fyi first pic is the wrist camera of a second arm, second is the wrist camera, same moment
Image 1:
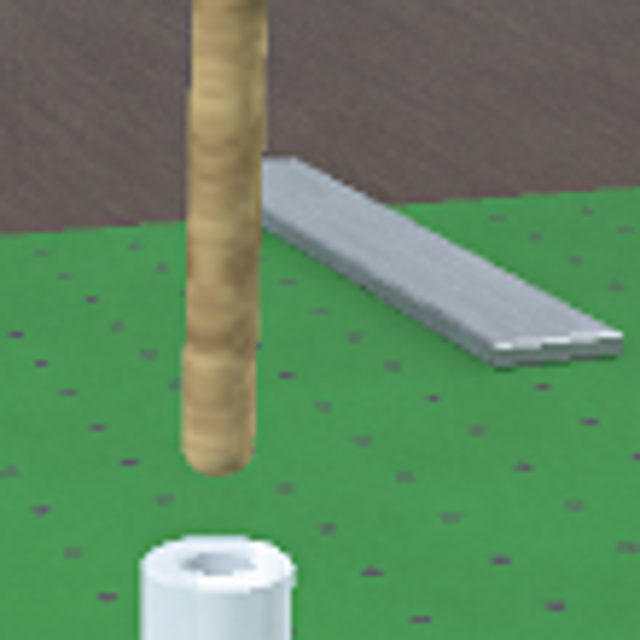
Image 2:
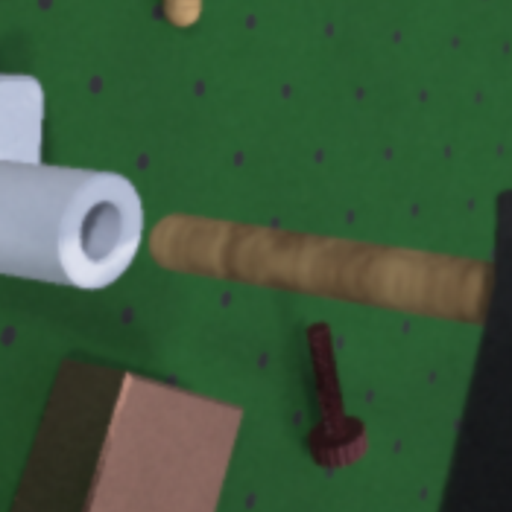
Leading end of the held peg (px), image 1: (217, 475)
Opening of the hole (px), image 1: (217, 560)
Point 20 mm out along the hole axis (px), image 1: (218, 304)
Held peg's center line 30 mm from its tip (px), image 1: (228, 79)
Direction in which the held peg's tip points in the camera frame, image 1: [0.01, 0.95, 0.31]
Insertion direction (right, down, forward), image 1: [0.03, 0.95, 0.31]
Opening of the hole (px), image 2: (104, 230)
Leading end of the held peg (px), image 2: (156, 238)
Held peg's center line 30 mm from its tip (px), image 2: (420, 282)
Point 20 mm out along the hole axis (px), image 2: (265, 254)
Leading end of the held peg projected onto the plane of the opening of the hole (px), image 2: (104, 231)
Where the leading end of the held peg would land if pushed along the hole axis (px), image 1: (216, 560)
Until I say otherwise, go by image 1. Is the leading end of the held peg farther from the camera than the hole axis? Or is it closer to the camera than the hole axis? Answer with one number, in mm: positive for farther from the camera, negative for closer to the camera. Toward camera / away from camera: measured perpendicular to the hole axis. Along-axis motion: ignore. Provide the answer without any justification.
0.0
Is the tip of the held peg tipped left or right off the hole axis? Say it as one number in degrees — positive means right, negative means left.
-1
